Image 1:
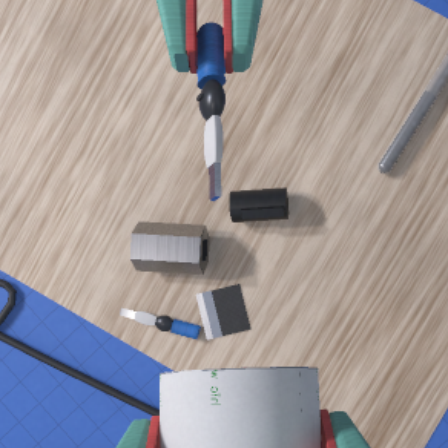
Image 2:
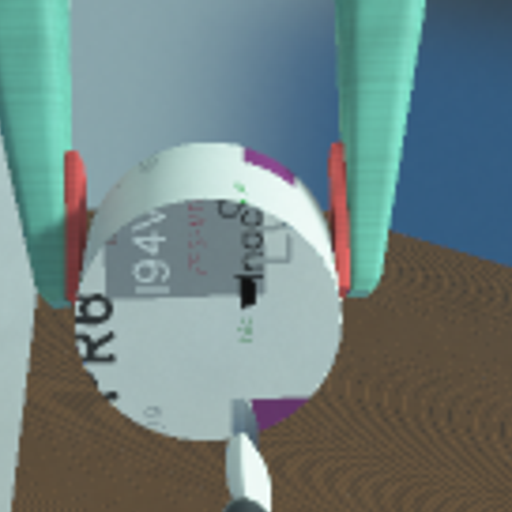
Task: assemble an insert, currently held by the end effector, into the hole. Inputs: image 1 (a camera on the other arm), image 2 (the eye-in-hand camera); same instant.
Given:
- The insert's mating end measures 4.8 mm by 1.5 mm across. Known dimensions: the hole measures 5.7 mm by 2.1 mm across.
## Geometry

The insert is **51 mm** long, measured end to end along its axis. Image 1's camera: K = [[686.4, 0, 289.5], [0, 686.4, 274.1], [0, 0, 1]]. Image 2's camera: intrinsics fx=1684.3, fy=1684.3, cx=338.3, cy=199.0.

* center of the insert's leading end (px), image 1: [215, 198]
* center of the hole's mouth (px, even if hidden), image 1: [215, 371]
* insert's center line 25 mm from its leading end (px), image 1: [212, 113]
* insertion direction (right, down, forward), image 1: [0.04, 0.98, -0.17]
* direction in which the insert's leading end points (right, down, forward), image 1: [0.05, 0.97, -0.24]
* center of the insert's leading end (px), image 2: [245, 409]
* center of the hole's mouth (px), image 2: [247, 292]
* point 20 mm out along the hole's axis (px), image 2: [249, 349]
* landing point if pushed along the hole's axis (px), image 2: [241, 270]
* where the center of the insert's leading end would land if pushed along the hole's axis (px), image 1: [218, 370]
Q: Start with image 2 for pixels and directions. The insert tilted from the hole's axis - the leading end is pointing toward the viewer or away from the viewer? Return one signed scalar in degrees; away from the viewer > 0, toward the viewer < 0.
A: -4
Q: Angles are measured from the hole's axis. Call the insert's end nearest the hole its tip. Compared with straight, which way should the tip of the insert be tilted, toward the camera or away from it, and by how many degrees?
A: Away from the camera, 4°
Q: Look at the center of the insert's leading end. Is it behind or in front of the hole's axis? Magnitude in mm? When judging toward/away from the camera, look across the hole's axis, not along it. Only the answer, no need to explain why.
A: 3.9 mm in front
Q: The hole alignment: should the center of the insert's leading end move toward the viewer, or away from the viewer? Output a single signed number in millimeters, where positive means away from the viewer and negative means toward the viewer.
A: 3.9
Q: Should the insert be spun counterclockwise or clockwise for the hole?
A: Clockwise
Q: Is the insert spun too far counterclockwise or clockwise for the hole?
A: Counterclockwise
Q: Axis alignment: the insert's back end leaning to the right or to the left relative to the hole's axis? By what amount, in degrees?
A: 1° right
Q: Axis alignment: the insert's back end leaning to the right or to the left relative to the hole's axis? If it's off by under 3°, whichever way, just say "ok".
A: ok
